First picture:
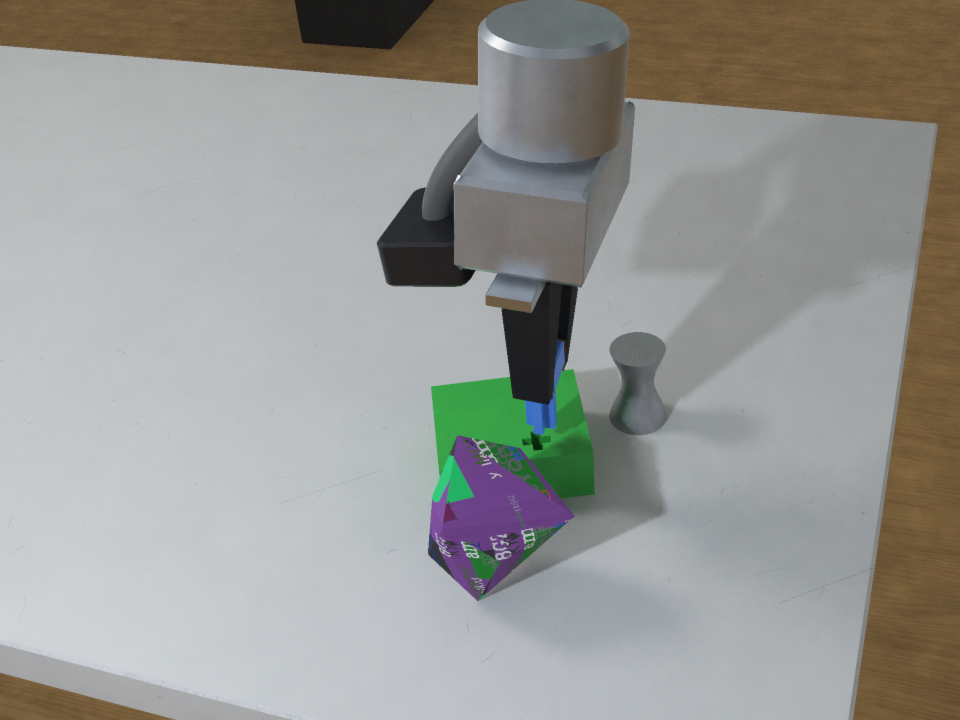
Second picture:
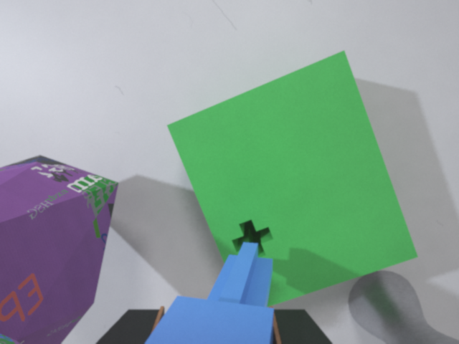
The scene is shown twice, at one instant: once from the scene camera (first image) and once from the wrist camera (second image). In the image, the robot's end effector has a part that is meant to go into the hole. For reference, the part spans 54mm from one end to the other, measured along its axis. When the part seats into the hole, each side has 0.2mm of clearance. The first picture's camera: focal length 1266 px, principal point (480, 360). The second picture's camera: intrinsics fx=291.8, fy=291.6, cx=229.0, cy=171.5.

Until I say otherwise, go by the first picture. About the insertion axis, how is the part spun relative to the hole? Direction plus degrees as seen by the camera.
CW 22°
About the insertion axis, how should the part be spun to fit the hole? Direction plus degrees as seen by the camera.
CCW 22°
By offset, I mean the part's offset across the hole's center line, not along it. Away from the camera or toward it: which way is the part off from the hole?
toward
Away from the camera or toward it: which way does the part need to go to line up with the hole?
away
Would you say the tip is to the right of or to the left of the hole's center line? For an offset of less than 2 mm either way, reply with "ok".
Right
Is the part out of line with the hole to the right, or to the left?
right
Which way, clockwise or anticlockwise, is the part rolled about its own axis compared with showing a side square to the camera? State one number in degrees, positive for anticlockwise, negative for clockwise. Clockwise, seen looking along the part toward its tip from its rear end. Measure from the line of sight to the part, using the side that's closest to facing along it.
-17
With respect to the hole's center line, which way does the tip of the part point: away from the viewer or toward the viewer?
Away
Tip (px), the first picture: (542, 423)
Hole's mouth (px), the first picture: (536, 440)
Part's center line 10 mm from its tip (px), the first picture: (541, 411)
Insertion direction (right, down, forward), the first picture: [0.08, 0.78, 0.62]
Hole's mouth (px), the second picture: (252, 239)
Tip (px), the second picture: (250, 262)
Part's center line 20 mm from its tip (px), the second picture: (239, 296)
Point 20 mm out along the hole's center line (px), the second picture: (252, 261)
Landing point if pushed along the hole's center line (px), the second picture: (250, 248)
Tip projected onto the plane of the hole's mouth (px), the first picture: (543, 442)
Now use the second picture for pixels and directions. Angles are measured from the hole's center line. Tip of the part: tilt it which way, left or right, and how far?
8° to the left
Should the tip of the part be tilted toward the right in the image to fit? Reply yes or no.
no
